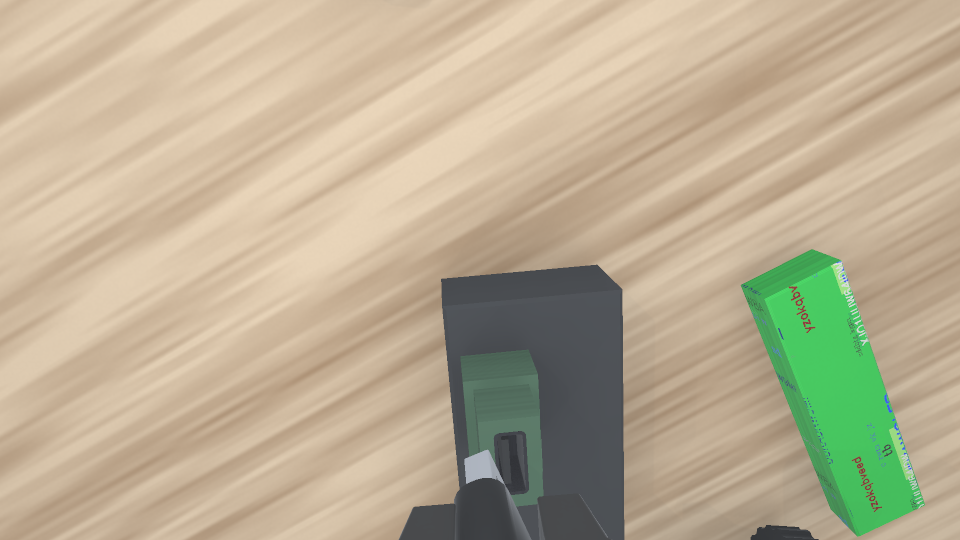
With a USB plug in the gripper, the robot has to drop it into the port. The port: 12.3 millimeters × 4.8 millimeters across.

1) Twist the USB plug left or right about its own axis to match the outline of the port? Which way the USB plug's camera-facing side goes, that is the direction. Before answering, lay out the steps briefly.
Across its tip, its midline runs from x=477, y=486 to x=501, y=476
Matched to the port, that would run from x=476, y=482 to x=502, y=479
So it's rolled about 18° left
So: right
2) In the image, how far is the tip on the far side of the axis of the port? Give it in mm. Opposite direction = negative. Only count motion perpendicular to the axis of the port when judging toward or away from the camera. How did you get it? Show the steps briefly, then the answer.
Tip at x=489, y=481, port at x=511, y=463
Gap along the axis ≈ 8.8 mm
Pushed straight in, it lands at x=485, y=452
Its miss has a component of 16.0 px toward the camera
Scale that way ≈ 4.65 px/mm
Offset = 16.0 / 4.65 = 3.4 mm
So: -3.4
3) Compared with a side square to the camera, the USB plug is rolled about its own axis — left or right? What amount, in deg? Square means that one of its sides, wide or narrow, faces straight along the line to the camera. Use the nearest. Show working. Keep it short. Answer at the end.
Across its tip, its midline runs from x=477, y=486 to x=501, y=476
Square to the camera, that would run from x=476, y=483 to x=502, y=479
So it's rolled about 15° left
So: 15 degrees left
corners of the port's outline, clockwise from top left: x=497, y=436, x=522, y=433, x=525, y=490, x=501, y=493
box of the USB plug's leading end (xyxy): [463, 448, 514, 513]
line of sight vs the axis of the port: 34 degrees
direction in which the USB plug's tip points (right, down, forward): [-0.08, -0.25, 0.97]
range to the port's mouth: 11.7 cm
